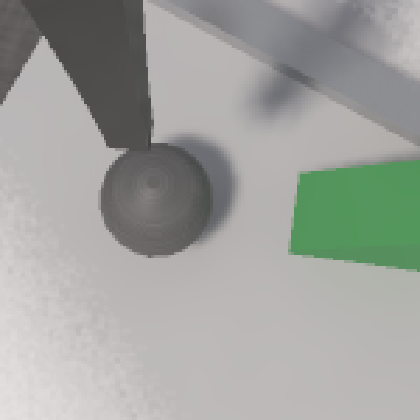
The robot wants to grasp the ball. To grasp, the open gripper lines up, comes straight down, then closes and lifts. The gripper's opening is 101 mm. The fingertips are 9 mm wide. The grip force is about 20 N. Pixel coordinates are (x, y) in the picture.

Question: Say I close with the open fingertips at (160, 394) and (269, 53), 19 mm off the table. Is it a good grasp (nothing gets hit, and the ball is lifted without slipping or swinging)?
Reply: No.
